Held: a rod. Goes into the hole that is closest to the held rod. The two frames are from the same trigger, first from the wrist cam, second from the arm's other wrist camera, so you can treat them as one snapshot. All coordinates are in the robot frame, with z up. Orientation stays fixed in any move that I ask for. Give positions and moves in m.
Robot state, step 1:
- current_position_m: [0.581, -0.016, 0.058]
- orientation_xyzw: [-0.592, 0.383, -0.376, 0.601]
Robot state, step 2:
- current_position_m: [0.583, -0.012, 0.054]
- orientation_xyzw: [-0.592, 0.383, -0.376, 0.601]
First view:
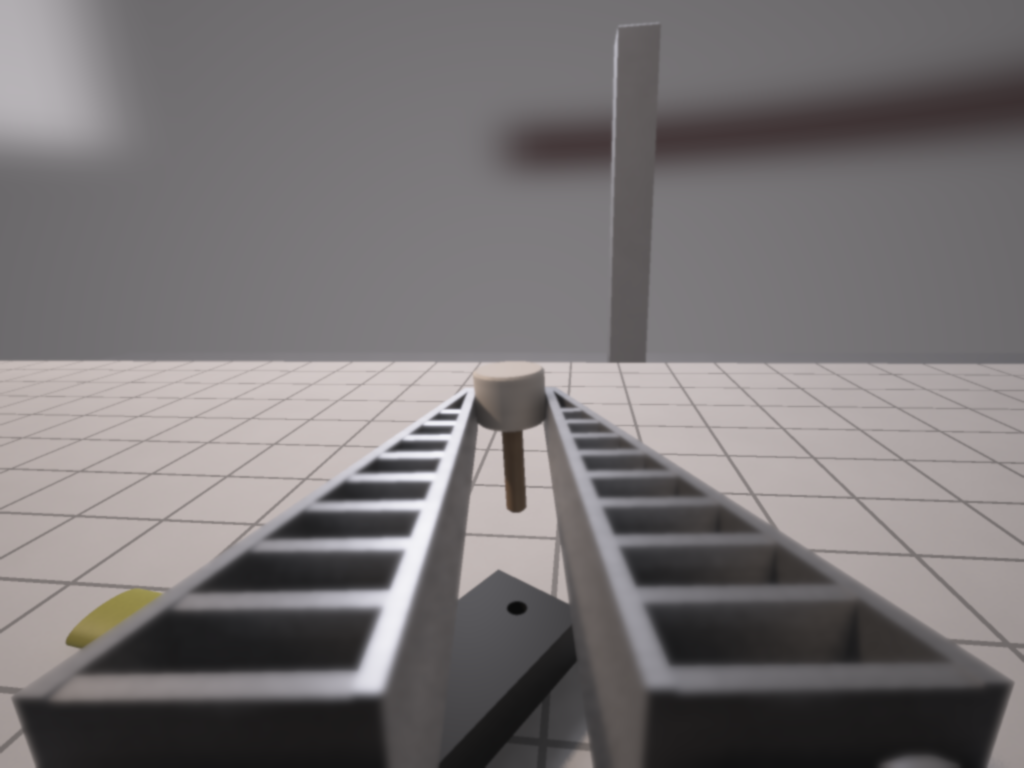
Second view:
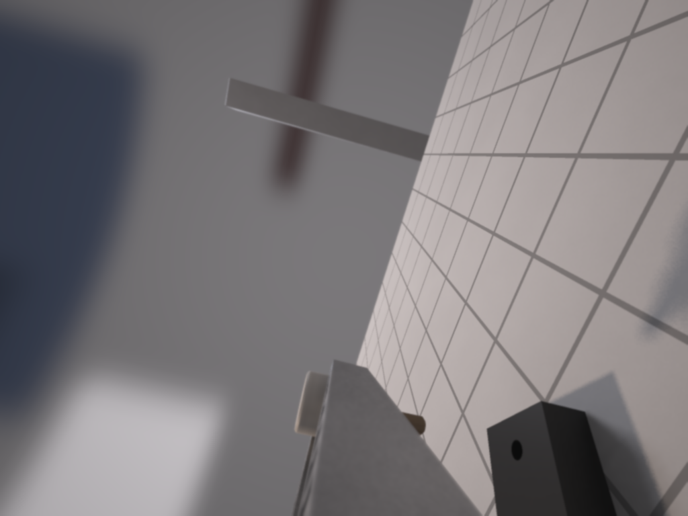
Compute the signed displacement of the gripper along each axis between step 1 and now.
[0.002, 0.004, -0.004]
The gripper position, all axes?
[0.583, -0.012, 0.054]
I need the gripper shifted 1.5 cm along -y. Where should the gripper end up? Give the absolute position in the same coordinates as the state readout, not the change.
[0.583, -0.027, 0.054]
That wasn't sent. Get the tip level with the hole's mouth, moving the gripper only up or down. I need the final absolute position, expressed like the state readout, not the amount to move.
[0.583, -0.012, 0.030]
